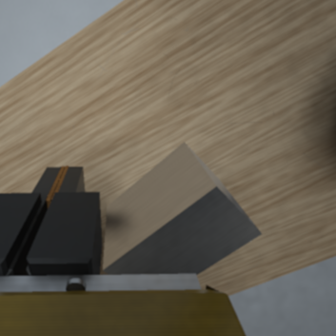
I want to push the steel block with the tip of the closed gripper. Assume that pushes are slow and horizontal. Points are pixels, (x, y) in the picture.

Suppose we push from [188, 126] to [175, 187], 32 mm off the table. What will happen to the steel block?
It slides, and turns clockwise by about 10° (seen from above).
